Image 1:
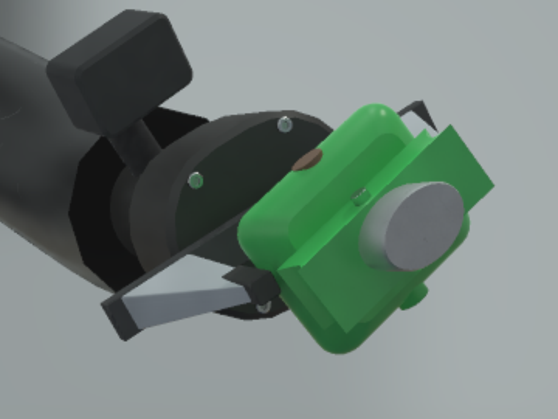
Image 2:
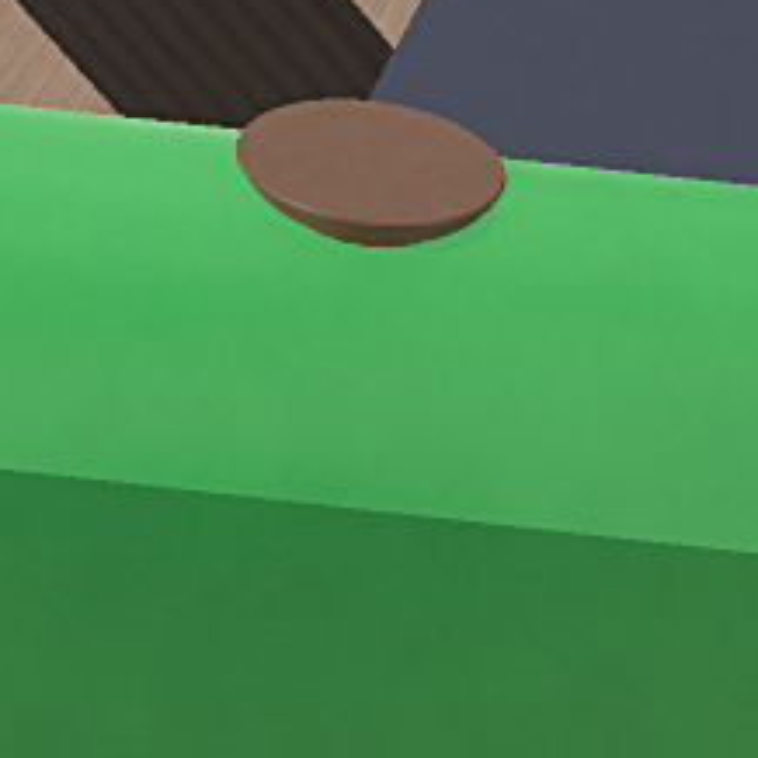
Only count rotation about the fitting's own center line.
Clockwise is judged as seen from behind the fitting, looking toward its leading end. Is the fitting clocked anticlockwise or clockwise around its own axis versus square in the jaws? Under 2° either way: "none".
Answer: Clockwise
